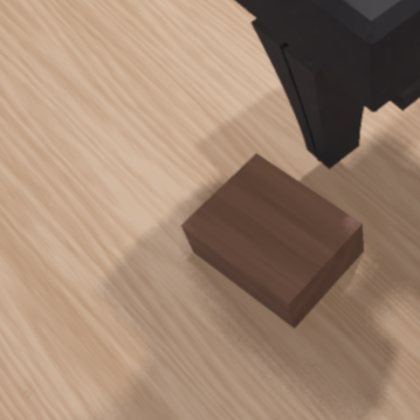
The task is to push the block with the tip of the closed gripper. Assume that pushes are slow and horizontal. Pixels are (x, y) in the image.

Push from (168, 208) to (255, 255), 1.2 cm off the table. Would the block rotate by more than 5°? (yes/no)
yes
